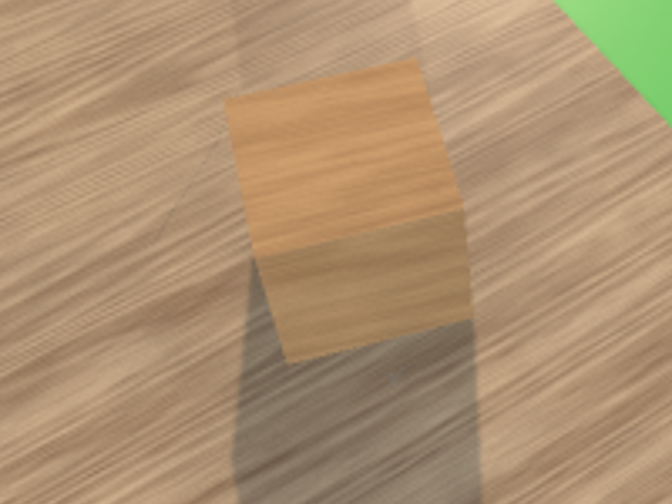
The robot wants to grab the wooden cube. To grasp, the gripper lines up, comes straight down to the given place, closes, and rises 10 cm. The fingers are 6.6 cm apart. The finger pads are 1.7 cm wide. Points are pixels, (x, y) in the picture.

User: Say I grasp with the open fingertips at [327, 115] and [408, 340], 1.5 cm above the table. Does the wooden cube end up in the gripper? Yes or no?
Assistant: Yes
